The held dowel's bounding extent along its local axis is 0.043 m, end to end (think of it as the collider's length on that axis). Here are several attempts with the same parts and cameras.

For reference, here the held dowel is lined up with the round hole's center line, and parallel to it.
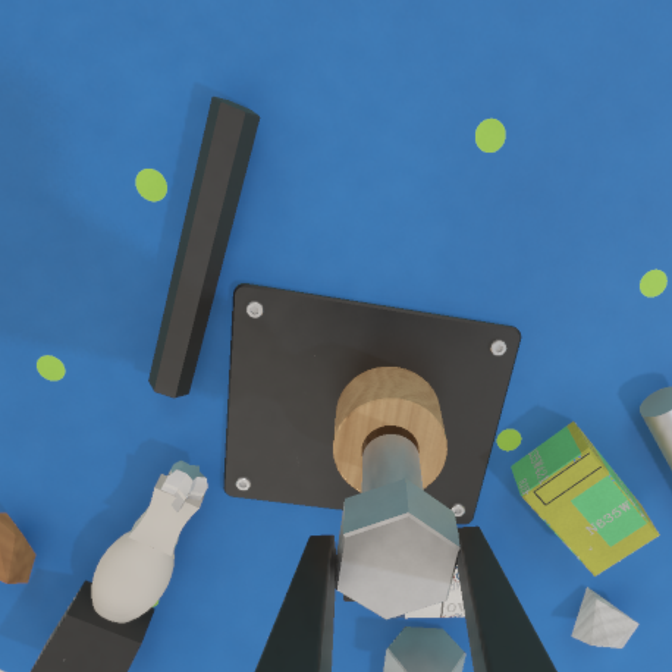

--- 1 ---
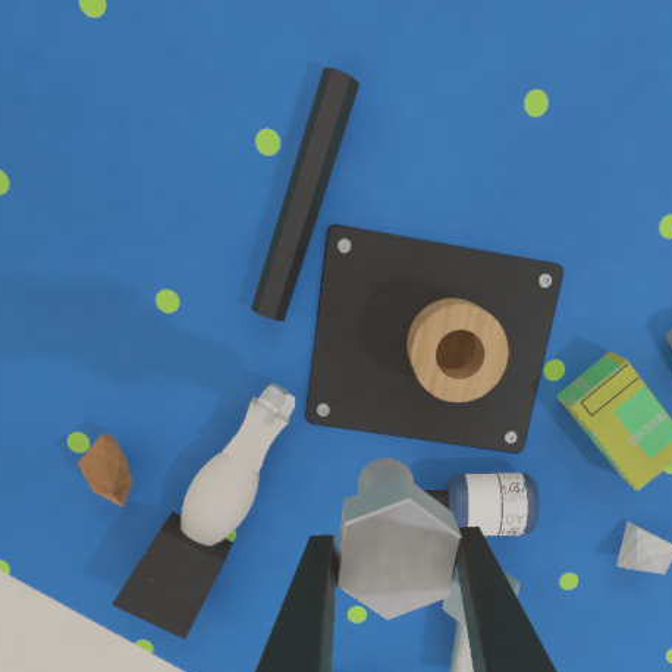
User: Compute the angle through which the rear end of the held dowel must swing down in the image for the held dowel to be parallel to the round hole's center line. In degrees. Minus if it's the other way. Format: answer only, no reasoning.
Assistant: 0
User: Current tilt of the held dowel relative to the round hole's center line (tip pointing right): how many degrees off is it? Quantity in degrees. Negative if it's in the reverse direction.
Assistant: -1
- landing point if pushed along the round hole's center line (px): [381, 440]

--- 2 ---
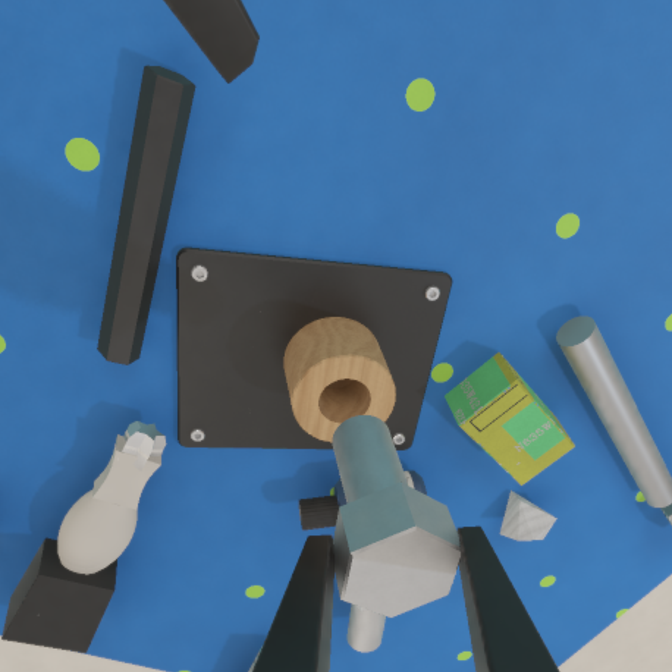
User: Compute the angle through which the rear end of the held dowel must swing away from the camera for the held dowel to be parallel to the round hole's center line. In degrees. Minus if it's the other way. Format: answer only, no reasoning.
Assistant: 0
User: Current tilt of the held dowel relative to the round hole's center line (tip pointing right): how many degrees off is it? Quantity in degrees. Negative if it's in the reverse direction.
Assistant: 0
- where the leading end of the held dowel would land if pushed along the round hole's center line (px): [342, 378]

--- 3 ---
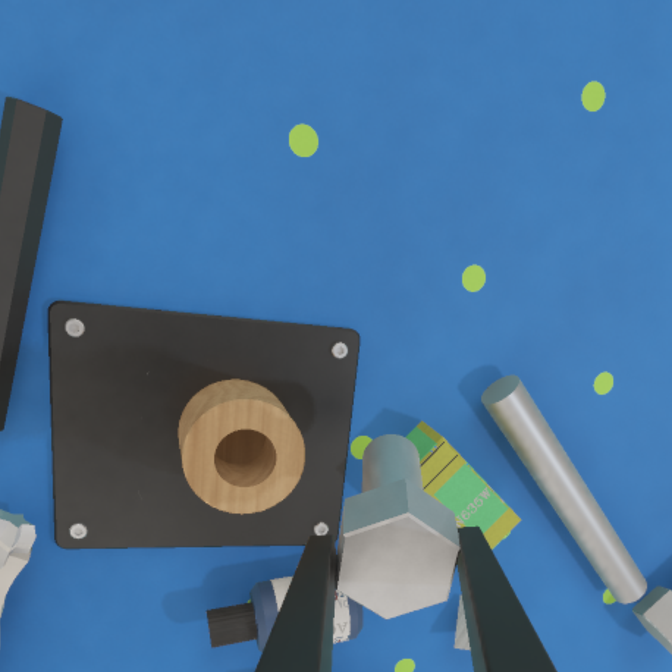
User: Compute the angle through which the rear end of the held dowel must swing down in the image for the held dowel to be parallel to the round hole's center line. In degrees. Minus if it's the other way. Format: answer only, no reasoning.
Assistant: -9
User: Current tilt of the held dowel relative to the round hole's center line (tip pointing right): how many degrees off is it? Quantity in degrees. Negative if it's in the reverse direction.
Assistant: 16
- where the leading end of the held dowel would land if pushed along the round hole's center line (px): [384, 452]

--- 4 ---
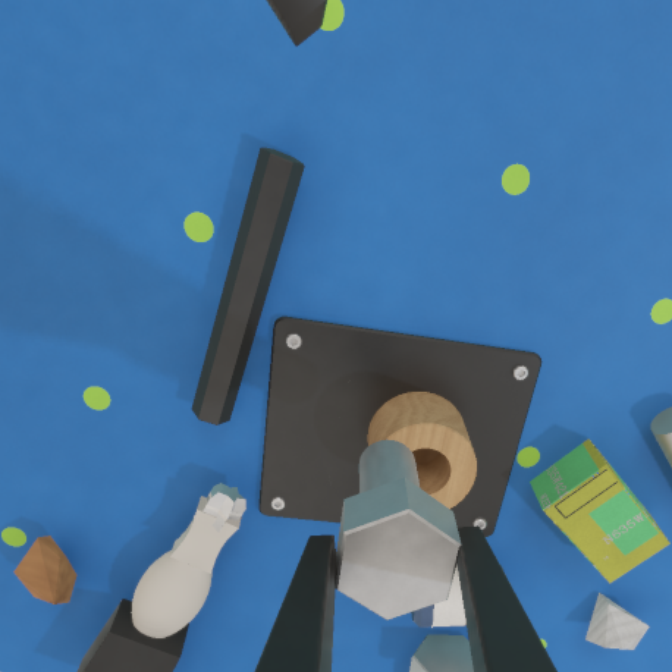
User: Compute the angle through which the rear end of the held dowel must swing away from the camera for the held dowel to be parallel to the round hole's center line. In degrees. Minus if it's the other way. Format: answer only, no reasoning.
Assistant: 3
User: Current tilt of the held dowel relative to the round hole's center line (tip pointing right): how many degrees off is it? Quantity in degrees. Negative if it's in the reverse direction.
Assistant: 0
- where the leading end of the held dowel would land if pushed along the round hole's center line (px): [384, 444]

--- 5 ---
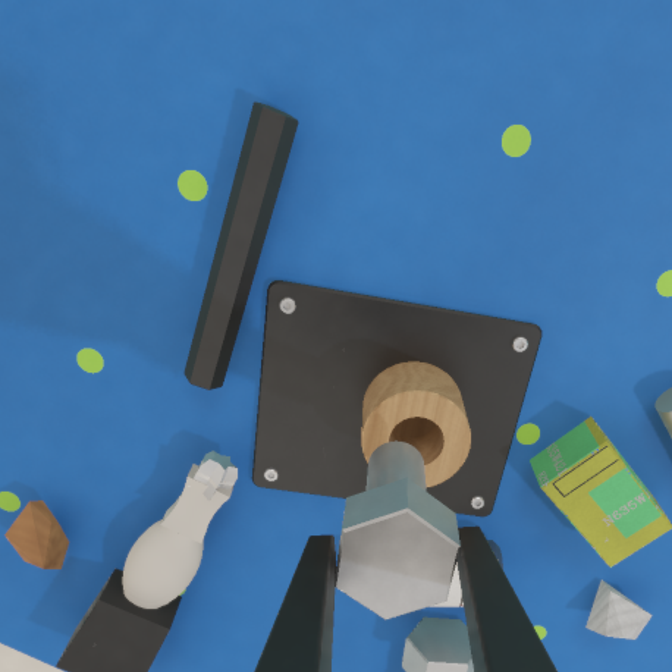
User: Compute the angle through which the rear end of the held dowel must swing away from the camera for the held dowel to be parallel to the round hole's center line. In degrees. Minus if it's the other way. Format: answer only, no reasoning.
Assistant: 3
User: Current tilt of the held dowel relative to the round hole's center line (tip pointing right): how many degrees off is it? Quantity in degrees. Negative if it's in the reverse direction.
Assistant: 1
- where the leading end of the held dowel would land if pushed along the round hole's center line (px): [395, 445]

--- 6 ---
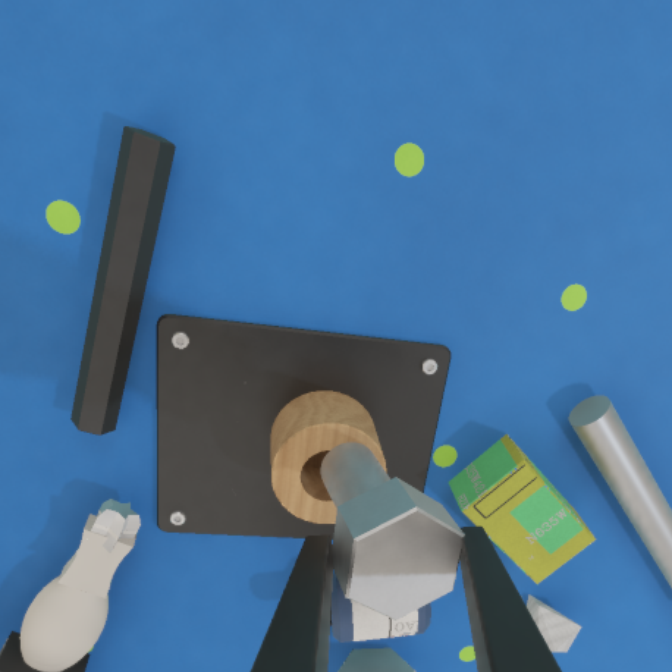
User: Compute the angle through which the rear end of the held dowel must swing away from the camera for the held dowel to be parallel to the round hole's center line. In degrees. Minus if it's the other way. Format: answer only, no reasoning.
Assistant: 0
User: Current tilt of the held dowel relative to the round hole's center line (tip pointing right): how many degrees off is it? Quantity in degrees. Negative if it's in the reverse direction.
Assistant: -9
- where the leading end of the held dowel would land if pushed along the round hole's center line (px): [347, 463]

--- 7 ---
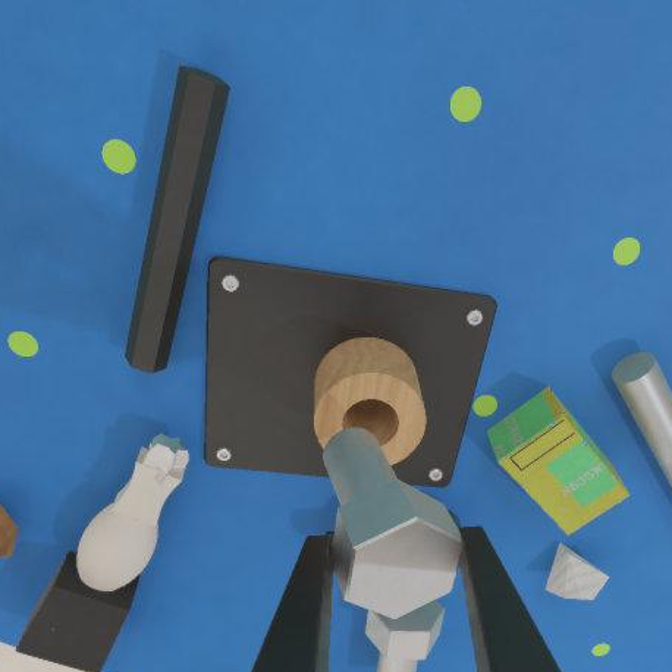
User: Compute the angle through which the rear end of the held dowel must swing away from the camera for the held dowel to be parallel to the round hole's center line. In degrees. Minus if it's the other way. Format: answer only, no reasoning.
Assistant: 0
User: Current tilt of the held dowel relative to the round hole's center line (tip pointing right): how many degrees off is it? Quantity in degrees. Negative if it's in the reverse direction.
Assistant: -12
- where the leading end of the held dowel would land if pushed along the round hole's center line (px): [349, 426]
